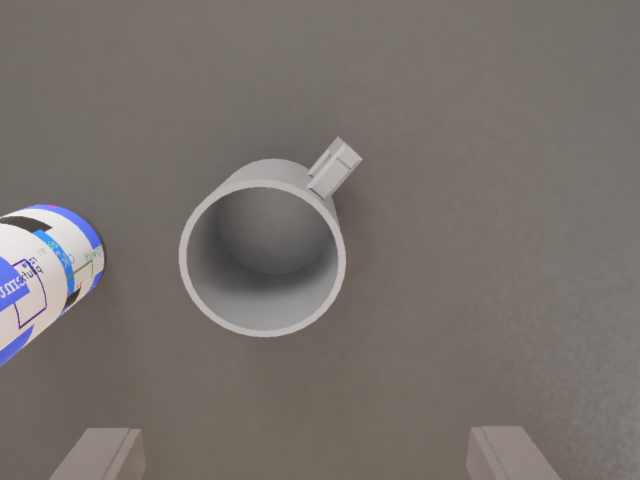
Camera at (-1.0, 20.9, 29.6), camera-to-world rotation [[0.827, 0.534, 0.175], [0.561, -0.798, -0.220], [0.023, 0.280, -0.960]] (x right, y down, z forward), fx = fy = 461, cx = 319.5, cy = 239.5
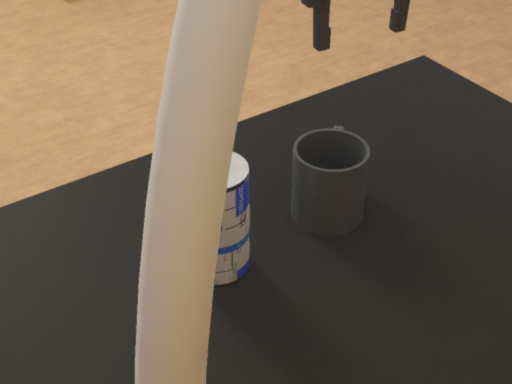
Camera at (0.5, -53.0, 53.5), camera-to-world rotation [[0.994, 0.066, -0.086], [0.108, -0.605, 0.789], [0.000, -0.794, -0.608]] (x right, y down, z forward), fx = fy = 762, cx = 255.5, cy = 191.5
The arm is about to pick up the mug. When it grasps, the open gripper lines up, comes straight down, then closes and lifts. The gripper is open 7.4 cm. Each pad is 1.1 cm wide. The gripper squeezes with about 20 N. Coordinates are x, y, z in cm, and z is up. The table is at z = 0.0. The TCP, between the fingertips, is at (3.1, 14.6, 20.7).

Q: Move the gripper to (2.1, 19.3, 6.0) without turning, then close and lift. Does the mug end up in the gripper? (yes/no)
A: no
